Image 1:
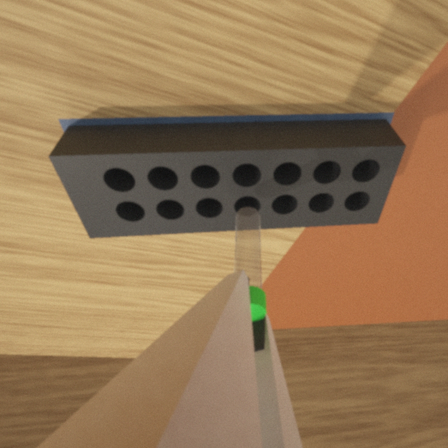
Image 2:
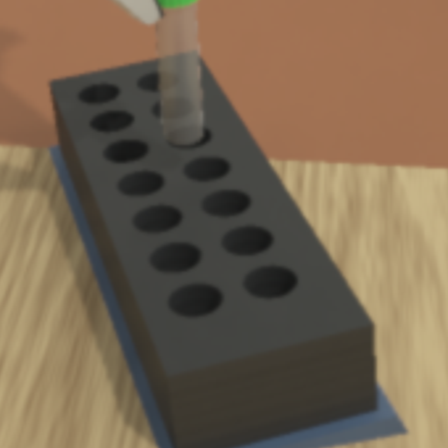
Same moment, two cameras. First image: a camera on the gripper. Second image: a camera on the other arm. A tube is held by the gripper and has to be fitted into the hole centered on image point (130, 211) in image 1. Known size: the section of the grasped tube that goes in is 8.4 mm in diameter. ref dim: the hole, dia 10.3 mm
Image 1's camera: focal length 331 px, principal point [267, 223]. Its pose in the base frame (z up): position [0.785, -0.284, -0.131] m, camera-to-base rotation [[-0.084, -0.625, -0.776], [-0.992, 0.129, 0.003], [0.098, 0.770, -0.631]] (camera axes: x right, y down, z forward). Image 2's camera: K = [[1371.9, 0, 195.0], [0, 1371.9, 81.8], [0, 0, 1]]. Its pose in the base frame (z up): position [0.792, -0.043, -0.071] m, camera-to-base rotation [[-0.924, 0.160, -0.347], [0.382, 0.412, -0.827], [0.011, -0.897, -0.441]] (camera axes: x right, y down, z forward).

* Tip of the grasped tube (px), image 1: [248, 214]
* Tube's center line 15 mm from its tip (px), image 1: [247, 247]
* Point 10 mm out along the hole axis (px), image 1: [125, 230]
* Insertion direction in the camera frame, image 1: [-0.10, -0.70, 0.71]
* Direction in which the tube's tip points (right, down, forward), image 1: [-0.04, -0.72, 0.70]
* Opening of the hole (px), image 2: [270, 281]
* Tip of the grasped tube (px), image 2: [183, 135]
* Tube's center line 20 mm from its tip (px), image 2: [178, 52]
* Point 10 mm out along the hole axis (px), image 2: [266, 237]
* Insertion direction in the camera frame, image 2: [0.09, 0.88, 0.46]
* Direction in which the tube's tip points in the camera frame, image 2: [0.05, 0.86, 0.51]
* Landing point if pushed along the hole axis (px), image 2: [187, 173]
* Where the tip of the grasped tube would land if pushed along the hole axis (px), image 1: [246, 197]
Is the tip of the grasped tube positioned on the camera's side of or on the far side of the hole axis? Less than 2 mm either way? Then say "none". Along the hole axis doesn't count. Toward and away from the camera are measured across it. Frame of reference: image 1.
Camera's side
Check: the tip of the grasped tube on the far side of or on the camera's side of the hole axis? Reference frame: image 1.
Camera's side
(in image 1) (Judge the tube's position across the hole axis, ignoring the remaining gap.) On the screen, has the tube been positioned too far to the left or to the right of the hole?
It has been positioned too far to the right.
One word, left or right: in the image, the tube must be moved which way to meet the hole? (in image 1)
left
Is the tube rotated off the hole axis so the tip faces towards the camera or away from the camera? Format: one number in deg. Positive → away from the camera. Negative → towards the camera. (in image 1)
-2
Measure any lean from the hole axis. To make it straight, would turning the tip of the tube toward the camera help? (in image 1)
No
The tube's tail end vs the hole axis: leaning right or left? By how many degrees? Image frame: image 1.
3 deg left
